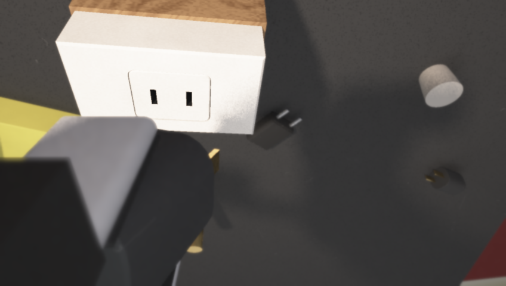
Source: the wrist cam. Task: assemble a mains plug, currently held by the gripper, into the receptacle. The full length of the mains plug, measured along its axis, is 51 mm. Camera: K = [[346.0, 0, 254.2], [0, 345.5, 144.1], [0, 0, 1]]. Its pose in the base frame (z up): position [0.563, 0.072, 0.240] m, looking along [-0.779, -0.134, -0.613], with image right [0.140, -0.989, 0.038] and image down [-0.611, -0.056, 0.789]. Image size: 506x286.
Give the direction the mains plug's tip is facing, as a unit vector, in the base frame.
[-0.46, -0.37, -0.81]
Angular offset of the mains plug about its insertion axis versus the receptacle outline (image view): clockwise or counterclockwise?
counterclockwise
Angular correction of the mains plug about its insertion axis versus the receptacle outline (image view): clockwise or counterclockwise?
clockwise
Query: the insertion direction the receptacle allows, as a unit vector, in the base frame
[-0.07, 0.00, -1.00]
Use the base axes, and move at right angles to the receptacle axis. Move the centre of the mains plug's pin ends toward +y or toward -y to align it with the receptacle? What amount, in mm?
+y, 11.3 mm
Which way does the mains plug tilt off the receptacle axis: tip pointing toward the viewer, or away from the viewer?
Away
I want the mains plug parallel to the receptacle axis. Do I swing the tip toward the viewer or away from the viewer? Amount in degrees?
Toward, 23°
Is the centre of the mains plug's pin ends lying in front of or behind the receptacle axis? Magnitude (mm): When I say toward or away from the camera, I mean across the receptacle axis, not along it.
In front, 8.4 mm
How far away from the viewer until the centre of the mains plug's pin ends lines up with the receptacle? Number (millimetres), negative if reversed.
+8.4
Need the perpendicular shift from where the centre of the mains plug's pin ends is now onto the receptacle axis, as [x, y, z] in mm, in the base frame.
[-7.2, 11.3, 0.5]
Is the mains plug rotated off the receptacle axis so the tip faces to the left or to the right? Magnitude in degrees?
Right, 24°
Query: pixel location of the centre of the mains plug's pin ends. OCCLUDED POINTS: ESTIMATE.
(197, 155)
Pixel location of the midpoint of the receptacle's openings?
(171, 98)
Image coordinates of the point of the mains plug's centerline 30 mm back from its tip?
(137, 206)
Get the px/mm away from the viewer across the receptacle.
2.1
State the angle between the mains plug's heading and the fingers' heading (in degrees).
20°
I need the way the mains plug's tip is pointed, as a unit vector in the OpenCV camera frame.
[0.28, -0.34, 0.90]
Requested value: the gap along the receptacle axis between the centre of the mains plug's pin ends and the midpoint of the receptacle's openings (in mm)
33.0 mm
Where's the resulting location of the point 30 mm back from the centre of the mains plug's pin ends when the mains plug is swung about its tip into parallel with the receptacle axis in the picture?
(188, 252)
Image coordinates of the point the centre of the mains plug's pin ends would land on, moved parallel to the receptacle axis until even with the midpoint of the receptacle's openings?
(203, 84)
